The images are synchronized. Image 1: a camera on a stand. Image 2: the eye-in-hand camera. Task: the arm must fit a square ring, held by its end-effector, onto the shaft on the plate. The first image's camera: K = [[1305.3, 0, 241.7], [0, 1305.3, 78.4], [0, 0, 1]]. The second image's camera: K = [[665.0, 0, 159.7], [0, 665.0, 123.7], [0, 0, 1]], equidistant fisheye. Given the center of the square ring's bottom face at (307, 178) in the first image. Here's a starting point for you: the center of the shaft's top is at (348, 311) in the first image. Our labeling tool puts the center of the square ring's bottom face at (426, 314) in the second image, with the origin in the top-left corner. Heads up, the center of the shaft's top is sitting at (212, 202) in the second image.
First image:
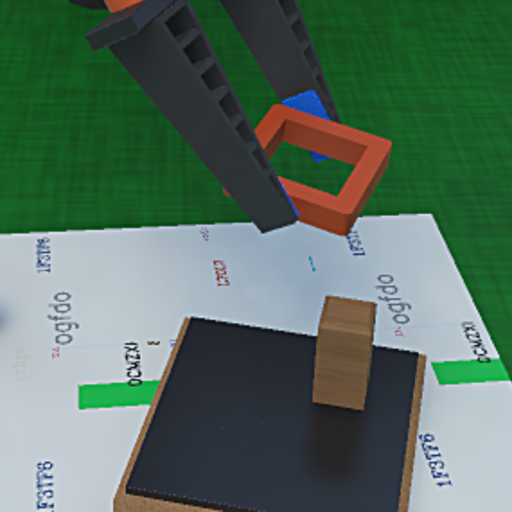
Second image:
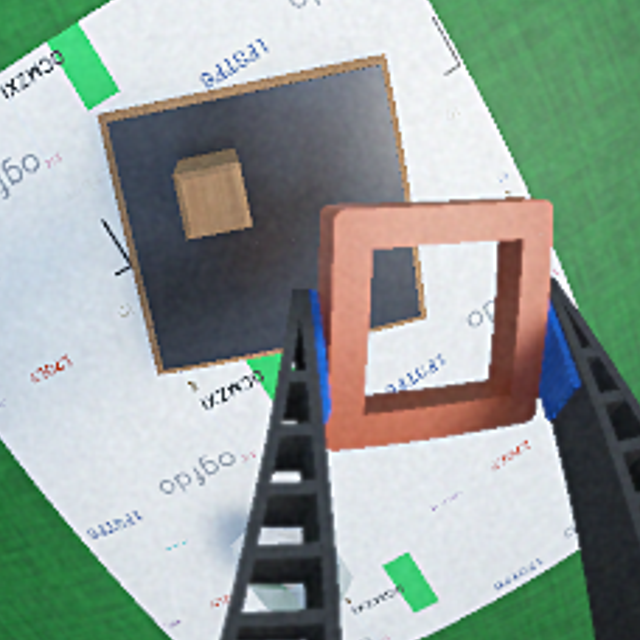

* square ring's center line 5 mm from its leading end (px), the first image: (308, 167)
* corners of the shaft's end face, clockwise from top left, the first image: (330, 295), (372, 301), (367, 327), (324, 321)
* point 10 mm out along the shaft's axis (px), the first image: (350, 291)
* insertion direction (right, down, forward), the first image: [-0.04, 0.88, 0.46]
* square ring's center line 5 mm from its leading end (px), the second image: (436, 321)
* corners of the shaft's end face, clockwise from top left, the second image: (180, 181), (234, 170), (245, 223), (191, 233)
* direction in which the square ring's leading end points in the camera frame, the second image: [-0.02, 0.03, 1.00]
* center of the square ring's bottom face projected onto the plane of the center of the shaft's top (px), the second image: (344, 222)
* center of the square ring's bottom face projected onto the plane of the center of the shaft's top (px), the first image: (294, 368)
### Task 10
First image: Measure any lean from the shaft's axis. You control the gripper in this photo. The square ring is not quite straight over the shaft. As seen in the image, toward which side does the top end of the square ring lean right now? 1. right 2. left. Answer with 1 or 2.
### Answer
1
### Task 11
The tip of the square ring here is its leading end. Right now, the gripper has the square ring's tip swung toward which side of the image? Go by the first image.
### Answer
Left
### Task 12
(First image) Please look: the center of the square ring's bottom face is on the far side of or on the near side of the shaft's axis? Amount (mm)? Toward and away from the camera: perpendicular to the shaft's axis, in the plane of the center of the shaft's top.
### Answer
37.7 mm to the near side
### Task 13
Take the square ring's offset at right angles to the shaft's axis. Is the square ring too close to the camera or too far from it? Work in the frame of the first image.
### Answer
Too close
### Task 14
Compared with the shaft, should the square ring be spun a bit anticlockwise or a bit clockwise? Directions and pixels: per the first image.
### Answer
anticlockwise
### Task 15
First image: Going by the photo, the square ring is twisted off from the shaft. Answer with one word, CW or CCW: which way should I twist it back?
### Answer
CCW
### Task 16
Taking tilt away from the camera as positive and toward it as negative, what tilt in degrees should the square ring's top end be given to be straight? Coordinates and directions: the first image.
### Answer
+7°
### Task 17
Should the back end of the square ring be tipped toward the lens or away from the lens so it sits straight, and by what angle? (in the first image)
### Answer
Away from the lens, 7°
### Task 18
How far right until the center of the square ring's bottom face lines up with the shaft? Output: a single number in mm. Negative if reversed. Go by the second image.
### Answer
-41.7
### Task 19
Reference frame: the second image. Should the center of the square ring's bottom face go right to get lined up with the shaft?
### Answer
no
